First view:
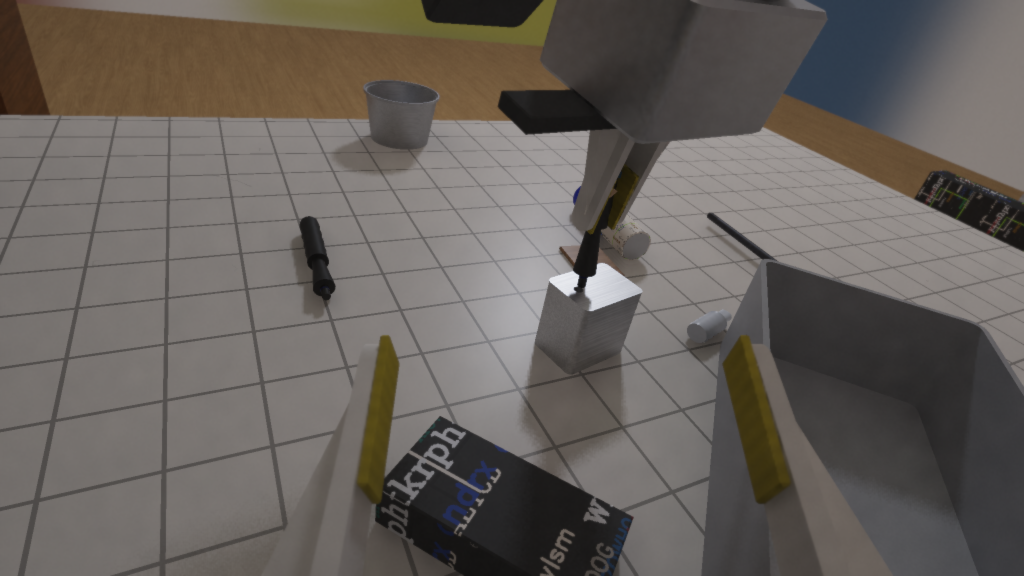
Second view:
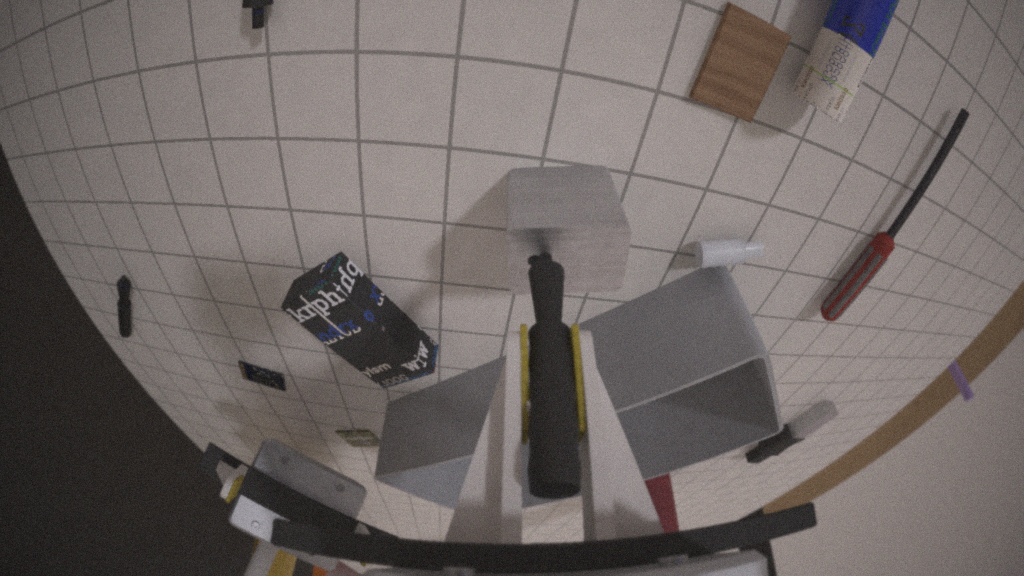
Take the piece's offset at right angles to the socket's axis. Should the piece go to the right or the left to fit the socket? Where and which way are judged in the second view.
It should go to the left.
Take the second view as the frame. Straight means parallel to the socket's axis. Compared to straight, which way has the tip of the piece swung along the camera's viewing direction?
Away from the camera
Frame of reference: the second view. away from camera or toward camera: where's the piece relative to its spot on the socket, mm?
toward camera, 1 mm
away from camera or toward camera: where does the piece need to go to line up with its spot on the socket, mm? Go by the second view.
away from camera, 1 mm
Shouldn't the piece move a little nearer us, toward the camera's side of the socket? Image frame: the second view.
No
